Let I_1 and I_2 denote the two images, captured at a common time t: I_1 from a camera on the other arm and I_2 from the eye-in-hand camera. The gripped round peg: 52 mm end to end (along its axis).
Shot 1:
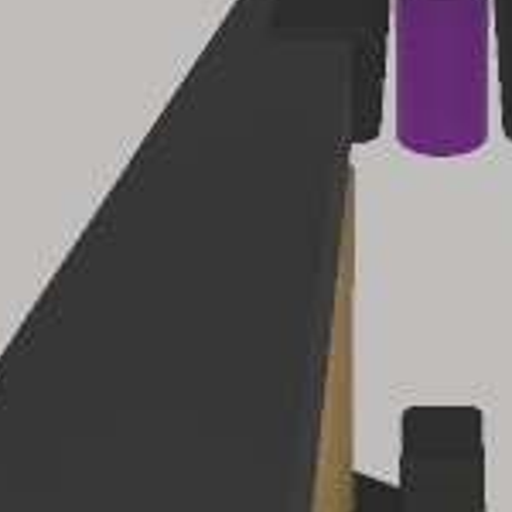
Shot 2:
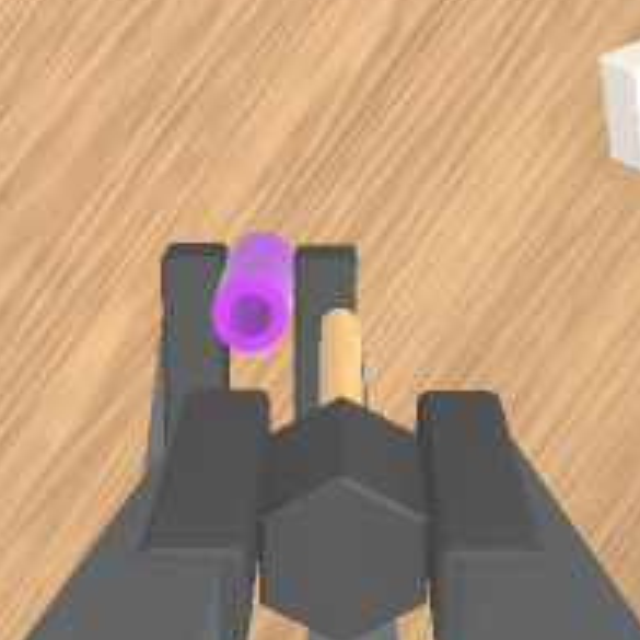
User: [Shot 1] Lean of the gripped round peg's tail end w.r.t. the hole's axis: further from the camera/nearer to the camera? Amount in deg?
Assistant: 5 deg nearer
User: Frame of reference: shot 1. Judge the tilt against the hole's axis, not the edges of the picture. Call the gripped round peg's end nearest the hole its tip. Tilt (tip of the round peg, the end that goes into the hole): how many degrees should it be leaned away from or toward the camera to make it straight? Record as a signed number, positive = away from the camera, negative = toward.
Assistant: -5°
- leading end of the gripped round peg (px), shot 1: (331, 170)
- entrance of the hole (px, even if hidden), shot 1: (441, 134)
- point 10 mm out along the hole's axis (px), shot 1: (441, 227)
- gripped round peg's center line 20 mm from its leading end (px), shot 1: (331, 361)
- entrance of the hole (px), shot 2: (249, 315)
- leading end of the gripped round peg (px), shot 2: (340, 326)
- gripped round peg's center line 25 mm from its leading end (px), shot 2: (341, 421)
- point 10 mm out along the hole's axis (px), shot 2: (244, 341)
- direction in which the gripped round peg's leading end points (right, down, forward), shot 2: [-0.02, -0.37, 0.93]
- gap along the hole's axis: 4 mm
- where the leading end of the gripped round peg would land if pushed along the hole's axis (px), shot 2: (340, 317)
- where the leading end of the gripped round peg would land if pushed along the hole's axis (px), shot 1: (331, 134)
